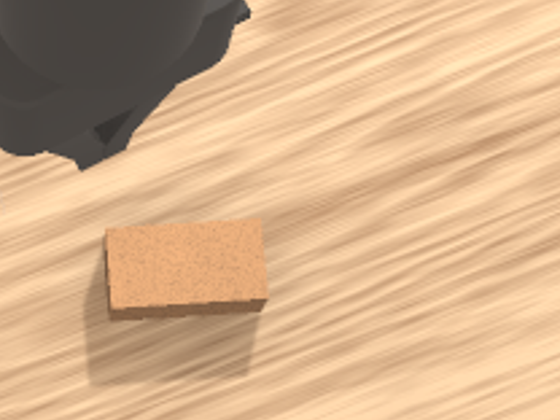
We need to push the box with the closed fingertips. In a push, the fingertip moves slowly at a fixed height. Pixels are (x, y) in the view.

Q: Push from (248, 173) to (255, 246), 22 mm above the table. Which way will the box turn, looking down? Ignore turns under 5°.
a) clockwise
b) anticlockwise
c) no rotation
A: a
